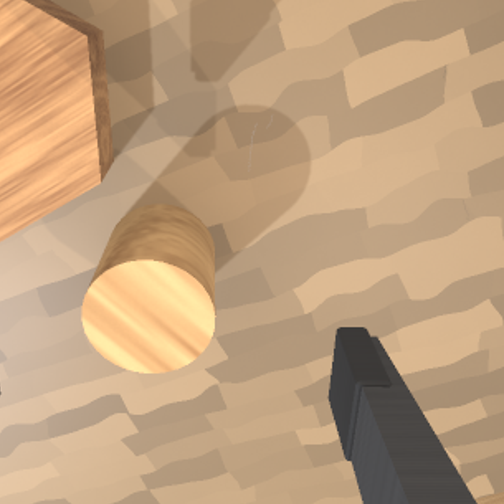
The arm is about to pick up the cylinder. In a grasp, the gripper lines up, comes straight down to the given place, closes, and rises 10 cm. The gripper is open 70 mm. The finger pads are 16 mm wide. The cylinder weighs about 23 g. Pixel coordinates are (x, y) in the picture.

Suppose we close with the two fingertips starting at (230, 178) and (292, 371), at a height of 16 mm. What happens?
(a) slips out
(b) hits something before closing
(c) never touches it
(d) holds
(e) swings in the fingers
c
